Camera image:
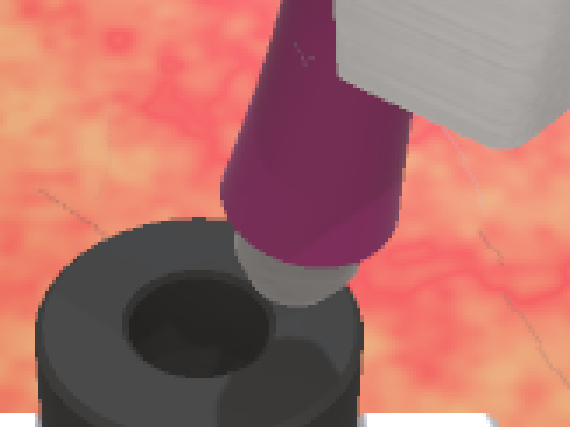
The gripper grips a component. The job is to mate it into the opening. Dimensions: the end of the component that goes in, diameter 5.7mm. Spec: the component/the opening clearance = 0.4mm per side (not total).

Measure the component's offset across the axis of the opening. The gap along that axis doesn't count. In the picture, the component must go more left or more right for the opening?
More left

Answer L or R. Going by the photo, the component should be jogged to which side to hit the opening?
L

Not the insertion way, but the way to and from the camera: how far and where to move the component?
0.7 mm closer to the camera

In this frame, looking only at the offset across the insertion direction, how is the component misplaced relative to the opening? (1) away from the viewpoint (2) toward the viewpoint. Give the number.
1

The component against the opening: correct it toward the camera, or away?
toward the camera

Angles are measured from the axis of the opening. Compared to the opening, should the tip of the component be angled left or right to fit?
Right.

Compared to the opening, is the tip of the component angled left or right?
Left.

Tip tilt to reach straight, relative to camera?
7° toward the camera.

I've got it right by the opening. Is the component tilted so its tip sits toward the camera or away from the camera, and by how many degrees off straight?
Tip away from the camera, 7°
